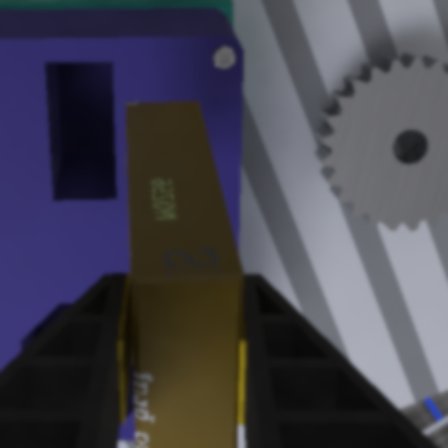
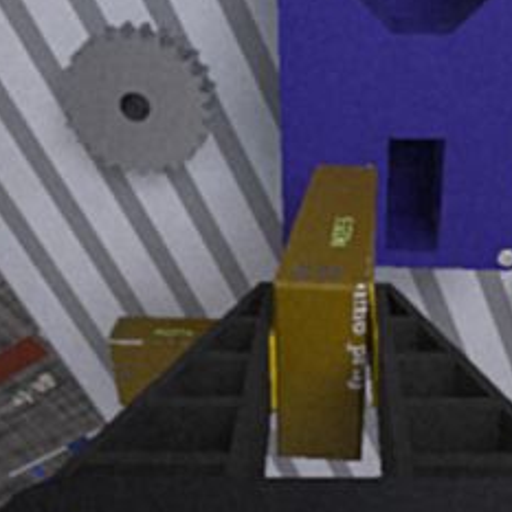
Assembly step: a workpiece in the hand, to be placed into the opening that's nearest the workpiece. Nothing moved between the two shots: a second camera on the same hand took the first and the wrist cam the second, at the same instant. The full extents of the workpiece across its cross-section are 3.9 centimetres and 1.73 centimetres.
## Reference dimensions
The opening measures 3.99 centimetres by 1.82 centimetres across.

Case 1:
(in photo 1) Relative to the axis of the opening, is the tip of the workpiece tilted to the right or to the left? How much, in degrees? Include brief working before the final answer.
Tip at [162, 176]
50 mm back along its center line: [175, 278]
If it were straight, that would be at [171, 268]
The difference has a component of 4.0 px to the right
At about 5.12 px/mm, that's 4.0 / 5.12 = 0.8 mm
Its tail end leans asin(0.8 / 50) = 1° that way, so its tip points to the left
Answer: Left, 1 deg

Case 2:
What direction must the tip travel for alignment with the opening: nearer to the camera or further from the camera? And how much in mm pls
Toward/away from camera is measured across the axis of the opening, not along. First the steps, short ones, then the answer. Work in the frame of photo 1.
Photo 1: tip at [162, 176], opening at [82, 133]
Photo 2: tip at [346, 228], opening at [414, 196]
Let g be the gap along the axis, d the offset away from photo 1's camera, and s the offset to the right in photo 1
s ≈ 21.1 mm
In photo 1 it looks 7.4 mm out along the axis: 0.32 g + 0.94 d - 0.12 s = 7.4
In photo 2 it looks 7.6 mm out along the axis: 0.35 g - 0.92 d - 0.17 s = 7.6
Solving: g = 31.5 mm, d = -0.2 mm
Answer: Further, 0.2 mm

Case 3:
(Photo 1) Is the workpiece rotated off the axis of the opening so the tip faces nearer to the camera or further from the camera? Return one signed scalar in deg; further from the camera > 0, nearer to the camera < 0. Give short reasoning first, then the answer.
Tip at [162, 176]
50 mm back along its center line: [175, 278]
If it were straight, that would be at [171, 268]
The difference has a component of 10.1 px further from the camera
At about 4.6 px/mm, that's 10.1 / 4.6 = 2.2 mm
Its tail end leans asin(2.2 / 50) = 3° that way, so its tip points nearer to the camera
Answer: -3

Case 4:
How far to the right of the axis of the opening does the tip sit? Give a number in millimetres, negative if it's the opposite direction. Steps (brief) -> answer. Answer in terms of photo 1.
Tip at [162, 176], opening at [82, 133]
Gap along the axis ≈ 31.9 mm
Pushed straight in, it lands at [158, 135]
Its miss has a component of 76.7 px to the right
Scale that way ≈ 3.64 px/mm
Offset = 76.7 / 3.64 = 21.1 mm
Answer: 21.1
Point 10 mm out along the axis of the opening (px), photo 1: [80, 144]
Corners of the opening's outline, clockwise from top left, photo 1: [44, 62], [112, 61], [117, 199], [52, 200]
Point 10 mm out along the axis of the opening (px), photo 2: [415, 207]
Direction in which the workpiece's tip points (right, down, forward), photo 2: [0.09, -0.33, 0.94]
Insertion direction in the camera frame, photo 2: [0.07, -0.38, 0.92]
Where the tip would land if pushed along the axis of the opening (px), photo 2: [350, 191]

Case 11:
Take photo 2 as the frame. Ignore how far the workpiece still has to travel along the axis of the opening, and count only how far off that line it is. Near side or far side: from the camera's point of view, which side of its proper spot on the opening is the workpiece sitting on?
Near side

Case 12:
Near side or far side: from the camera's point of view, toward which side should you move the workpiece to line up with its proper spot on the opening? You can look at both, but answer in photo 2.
Far side
